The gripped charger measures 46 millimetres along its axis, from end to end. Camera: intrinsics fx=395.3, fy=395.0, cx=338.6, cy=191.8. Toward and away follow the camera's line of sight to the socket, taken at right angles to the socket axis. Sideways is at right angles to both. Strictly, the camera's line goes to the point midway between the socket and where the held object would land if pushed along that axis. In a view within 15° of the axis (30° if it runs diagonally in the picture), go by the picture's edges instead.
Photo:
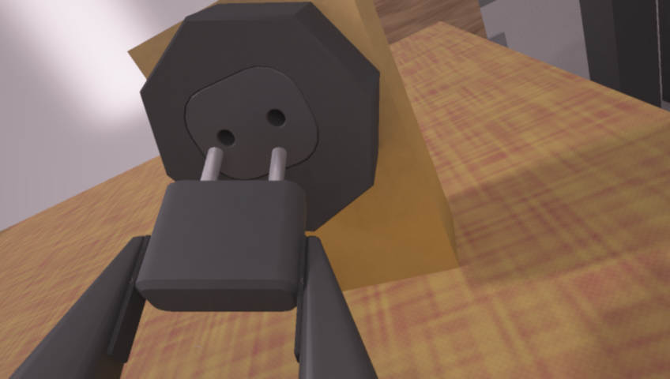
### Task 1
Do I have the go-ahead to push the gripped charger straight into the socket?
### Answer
No. Swing the gripped charger's back end 19 degrees left and 10 degrees closer to the camera, pivoting on its tip. Roll it 26 degrees counterclockwise, as seen from its back end. Shift the gripped charger 3.4 mm left and 1.6 mm closer to the camera. Then slide it straight in.
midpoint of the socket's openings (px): [250, 128]
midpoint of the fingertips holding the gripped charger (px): [229, 241]
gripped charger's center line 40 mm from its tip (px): [225, 275]
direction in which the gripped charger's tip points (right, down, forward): [0.00, -0.80, 0.59]
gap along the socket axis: 8.2 mm
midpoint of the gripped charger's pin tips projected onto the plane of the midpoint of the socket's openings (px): [256, 139]
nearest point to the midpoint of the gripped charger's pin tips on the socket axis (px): [241, 140]
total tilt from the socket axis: 21 degrees
